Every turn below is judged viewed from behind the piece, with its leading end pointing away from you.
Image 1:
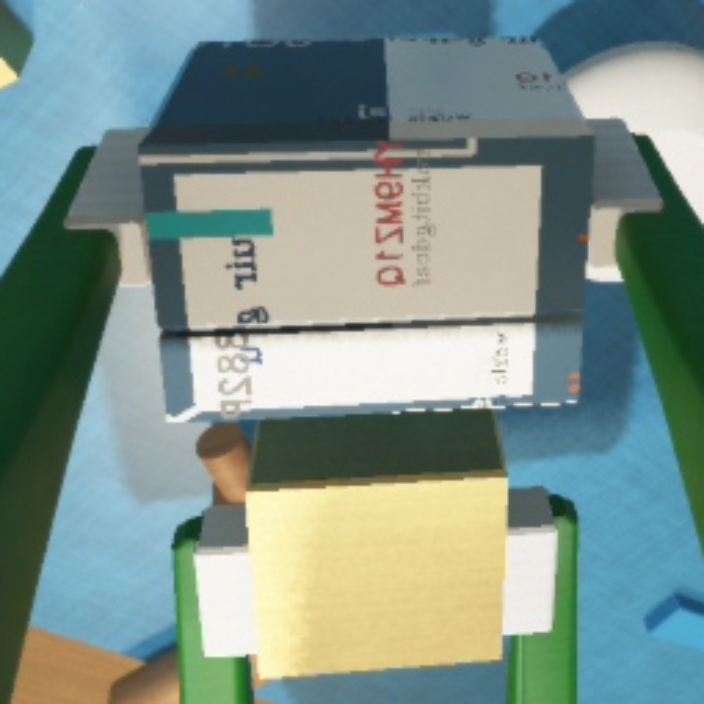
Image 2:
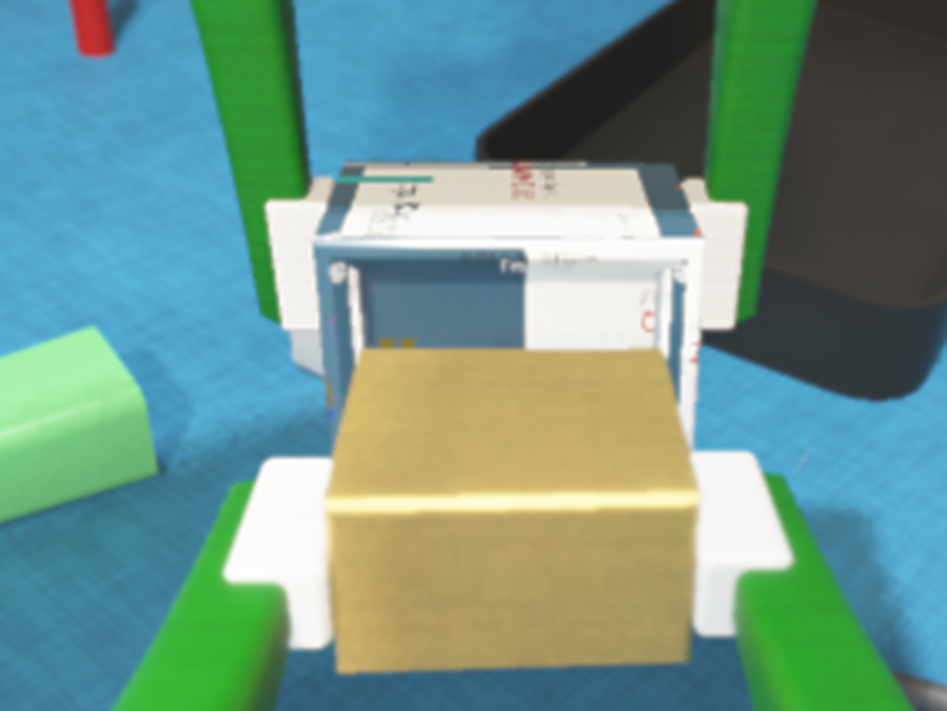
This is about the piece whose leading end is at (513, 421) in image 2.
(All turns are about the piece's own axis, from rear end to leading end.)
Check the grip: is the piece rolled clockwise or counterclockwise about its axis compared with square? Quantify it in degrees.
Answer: 0.0°
